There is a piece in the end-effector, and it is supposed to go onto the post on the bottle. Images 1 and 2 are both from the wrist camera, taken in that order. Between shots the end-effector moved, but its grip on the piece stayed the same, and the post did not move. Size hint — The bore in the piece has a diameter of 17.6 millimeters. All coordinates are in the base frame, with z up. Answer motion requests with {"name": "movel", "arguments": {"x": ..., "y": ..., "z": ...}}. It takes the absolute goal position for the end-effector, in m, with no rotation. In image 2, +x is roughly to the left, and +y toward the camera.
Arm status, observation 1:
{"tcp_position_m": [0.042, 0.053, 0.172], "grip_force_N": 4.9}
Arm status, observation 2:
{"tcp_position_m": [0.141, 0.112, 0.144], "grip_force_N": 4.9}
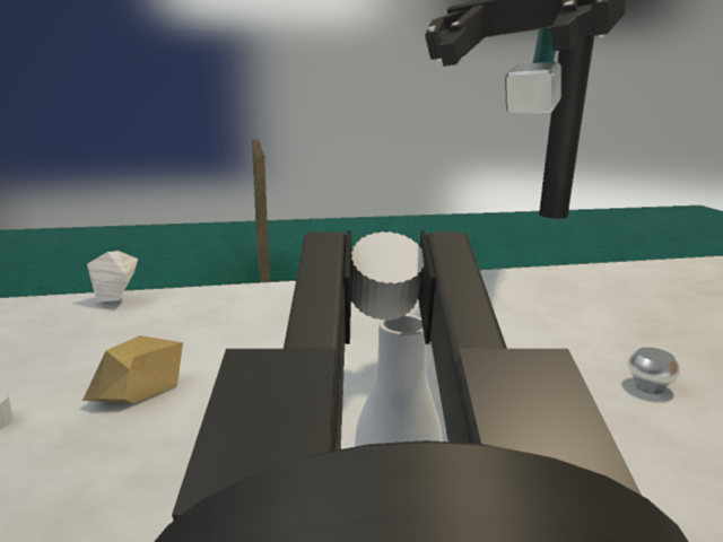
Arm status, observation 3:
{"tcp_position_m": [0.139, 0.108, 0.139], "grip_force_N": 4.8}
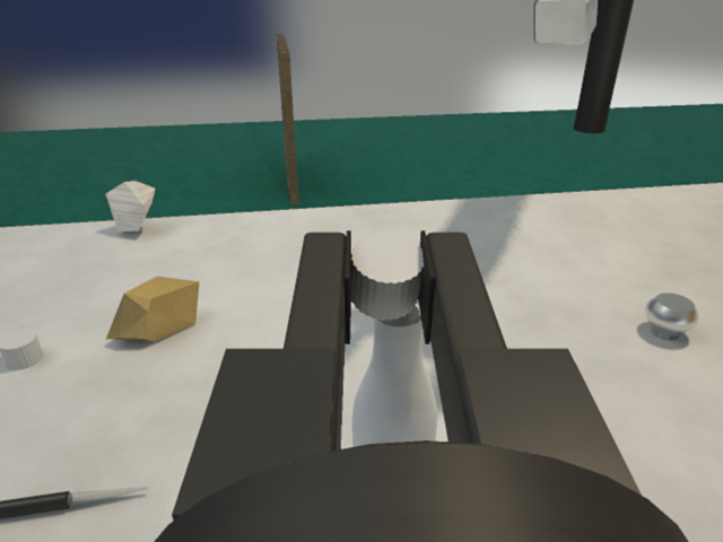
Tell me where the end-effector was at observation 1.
[0.042, 0.053, 0.172]

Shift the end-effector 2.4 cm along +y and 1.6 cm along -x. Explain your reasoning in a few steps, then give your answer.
Now at [0.139, 0.108, 0.139]
Move by [-0.016, 0.024, 0.000]
x: 0.139 - 0.016 = 0.123
y: 0.108 + 0.024 = 0.132
z: 0.139 + 0.000 = 0.139
=> {"name": "movel", "arguments": {"x": 0.123, "y": 0.132, "z": 0.139}}

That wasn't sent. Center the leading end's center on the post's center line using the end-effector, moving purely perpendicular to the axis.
{"name": "movel", "arguments": {"x": 0.134, "y": 0.102, "z": 0.139}}
